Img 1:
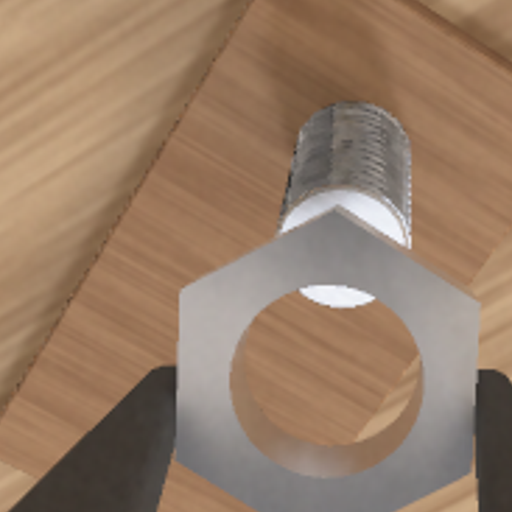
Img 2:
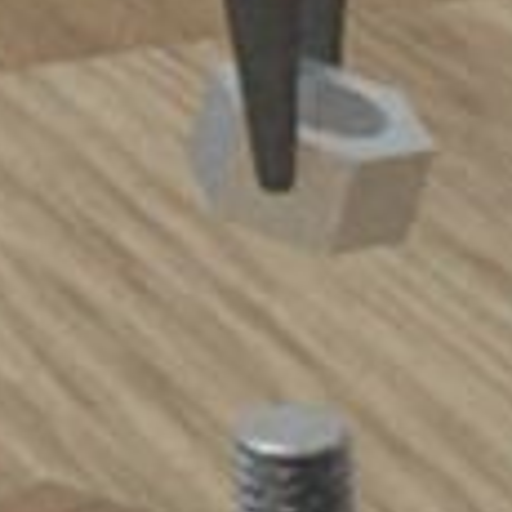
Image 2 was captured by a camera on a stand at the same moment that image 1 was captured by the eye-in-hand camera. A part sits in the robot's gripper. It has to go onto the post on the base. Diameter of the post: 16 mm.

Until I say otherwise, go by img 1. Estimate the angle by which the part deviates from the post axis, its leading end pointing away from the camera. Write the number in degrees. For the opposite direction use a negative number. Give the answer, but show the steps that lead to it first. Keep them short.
Leading end at (332, 359)
10 mm back along its center line: (328, 375)
If it were straight, that would be at (326, 411)
The difference has a component of 32.6 px nearer to the camera
At about 9.86 px/mm, that's 32.6 / 9.86 = 3.3 mm
Its back end leans asin(3.3 / 10) = 19° that way, so its leading end points further from the camera
So: 19

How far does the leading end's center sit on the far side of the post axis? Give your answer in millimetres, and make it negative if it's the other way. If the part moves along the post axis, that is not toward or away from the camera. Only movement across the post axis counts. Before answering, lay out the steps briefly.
Img 1: leading end at (332, 359), post at (341, 249)
Img 2: leading end at (293, 202), post at (292, 425)
Let g be the gap along the axis, d the offset away from img 1's camera, and s the offset to the right in img 1
s ≈ 0.3 mm
In img 1 it looks 10.5 mm out along the axis: 0.4 g + 0.92 d = 10.5
In img 2 it looks 27.7 mm out along the axis: 0.93 g + 0.12 d - 0.36 s = 27.7
Solving: g = 30.1 mm, d = -1.7 mm
So: -1.7

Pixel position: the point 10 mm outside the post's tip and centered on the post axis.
(337, 286)

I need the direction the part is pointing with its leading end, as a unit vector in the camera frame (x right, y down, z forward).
[-0.03, -0.12, 0.99]

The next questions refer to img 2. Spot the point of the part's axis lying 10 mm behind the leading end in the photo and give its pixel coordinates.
(316, 131)

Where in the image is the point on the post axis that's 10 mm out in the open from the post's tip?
(288, 351)

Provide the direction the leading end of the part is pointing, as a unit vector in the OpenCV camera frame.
[-0.27, 0.88, 0.39]

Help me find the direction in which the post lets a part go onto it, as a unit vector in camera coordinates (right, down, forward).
[0.05, 0.95, 0.32]

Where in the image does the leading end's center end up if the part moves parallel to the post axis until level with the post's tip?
(303, 427)

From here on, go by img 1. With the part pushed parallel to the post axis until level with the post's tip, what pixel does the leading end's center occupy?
(346, 236)

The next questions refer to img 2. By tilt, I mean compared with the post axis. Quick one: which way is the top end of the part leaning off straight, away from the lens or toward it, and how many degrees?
Toward the lens, 5°

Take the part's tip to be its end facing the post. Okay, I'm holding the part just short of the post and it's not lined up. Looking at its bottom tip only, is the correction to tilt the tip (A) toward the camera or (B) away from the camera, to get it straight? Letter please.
A
